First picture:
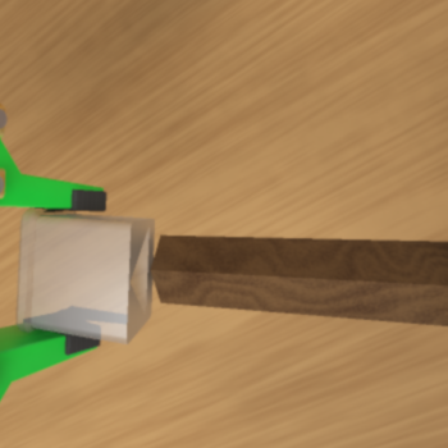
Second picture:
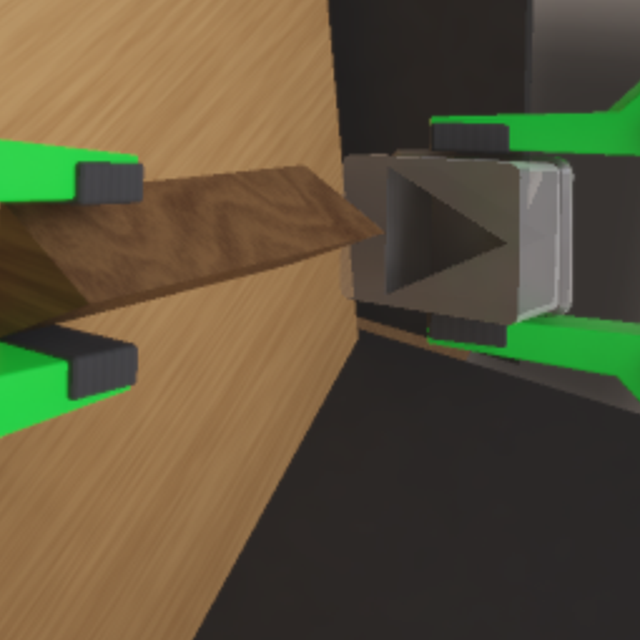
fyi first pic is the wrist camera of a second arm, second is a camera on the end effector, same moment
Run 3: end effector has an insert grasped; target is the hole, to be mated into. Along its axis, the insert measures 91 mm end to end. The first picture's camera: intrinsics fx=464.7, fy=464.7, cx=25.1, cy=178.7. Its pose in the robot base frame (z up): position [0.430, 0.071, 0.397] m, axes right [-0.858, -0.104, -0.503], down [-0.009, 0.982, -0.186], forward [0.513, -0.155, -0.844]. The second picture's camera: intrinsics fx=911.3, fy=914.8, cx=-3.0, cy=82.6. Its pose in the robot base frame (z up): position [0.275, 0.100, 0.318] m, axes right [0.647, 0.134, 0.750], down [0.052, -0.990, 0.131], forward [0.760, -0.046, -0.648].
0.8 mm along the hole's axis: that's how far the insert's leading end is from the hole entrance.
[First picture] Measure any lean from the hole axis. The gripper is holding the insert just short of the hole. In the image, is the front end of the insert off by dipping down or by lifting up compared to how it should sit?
down

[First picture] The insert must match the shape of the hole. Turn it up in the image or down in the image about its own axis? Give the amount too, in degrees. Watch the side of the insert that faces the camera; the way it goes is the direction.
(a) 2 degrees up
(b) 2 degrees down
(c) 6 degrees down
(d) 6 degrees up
c

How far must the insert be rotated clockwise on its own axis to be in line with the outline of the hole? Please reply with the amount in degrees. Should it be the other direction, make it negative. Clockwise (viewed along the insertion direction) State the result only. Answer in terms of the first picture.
-6

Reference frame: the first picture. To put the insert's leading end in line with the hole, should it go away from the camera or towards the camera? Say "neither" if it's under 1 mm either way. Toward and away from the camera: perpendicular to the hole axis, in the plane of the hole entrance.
Towards

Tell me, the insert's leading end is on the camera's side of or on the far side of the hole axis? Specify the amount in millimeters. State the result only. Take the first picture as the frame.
Far side, 19.7 mm

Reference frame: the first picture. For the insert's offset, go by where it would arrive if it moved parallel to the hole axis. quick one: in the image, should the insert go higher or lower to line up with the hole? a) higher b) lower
b

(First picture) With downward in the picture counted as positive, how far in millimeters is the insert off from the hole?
-2.0 mm
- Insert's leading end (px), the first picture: (157, 269)
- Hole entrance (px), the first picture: (142, 274)
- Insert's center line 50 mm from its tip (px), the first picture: (349, 279)
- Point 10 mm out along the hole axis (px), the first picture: (180, 278)
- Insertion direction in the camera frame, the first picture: [-0.90, -0.03, 0.43]
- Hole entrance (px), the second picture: (424, 234)
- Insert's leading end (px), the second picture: (326, 220)
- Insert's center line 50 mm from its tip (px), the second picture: (190, 247)
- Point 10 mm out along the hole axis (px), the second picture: (403, 237)
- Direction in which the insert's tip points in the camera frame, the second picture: [0.73, 0.01, 0.69]
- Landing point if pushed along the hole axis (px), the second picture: (328, 220)
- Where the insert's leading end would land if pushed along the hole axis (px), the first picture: (154, 268)

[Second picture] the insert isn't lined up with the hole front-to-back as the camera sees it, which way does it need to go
forward, toward the camera

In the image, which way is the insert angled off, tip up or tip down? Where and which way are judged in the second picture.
Tip up

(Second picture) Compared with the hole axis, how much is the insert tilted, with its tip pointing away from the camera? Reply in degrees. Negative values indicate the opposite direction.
-1
